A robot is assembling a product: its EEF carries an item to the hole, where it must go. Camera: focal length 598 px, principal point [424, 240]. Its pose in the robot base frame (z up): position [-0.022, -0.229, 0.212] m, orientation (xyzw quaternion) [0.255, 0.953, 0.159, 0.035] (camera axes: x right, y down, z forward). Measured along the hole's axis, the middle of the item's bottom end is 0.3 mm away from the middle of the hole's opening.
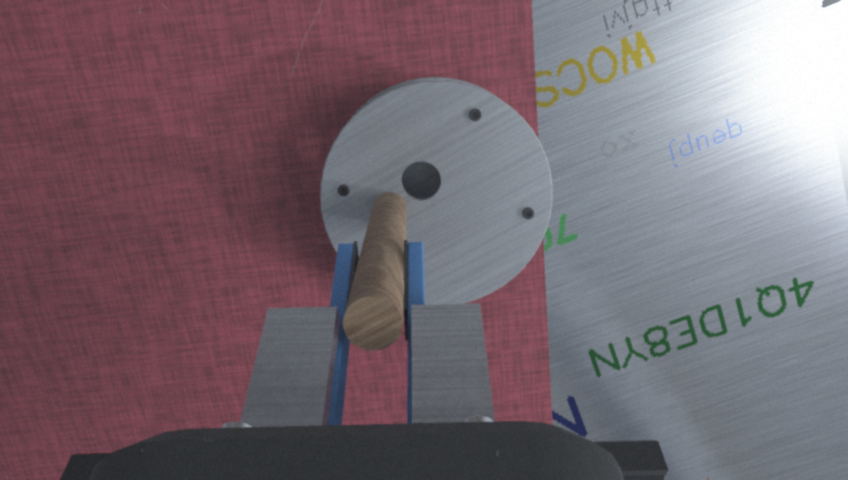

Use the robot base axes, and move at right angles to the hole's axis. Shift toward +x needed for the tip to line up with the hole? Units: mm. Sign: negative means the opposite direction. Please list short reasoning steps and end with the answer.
Move to the right ≈ 10.4 mm, along [-0.87, 0.50, 0.00]
Move toward the bottom of the picture ≈ -9.1 mm, along [0.50, 0.87, 0.00]
x: 10.4 × -0.87 + -9.1 × 0.5 = -13.6 mm
Answer: -13.6
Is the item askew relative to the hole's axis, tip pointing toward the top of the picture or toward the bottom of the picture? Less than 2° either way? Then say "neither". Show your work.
Tip at [389, 208]
50 mm back along its center line: [382, 259]
If it were straight, that would be at [381, 262]
The difference has a component of 3.7 px toward the top of the picture
At about 3.76 px/mm, that's 3.7 / 3.76 = 1.0 mm
Its back end leans asin(1.0 / 50) = 1° that way, so its tip points toward the bottom of the picture
Answer: neither
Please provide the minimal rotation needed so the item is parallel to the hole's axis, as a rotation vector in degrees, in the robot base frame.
[-1, 1, 0]
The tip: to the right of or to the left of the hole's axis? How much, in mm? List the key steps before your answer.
Tip at [389, 208], hole at [421, 181]
Gap along the axis ≈ 0.3 mm
Pushed straight in, it lands at [389, 208]
Its miss has a component of 31.9 px to the left
Scale that way ≈ 3.06 px/mm
Offset = 31.9 / 3.06 = 10.4 mm
Answer: 10.4 mm left
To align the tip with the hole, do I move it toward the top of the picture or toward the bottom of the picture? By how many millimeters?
9.1 mm up
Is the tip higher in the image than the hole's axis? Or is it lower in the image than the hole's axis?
lower
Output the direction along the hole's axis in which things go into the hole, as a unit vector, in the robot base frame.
[0.00, 0.00, -1.00]
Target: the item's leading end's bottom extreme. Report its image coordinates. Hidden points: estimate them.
[389, 225]
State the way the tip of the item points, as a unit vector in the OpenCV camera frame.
[-0.02, -0.30, 0.95]
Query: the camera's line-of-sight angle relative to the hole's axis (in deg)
13
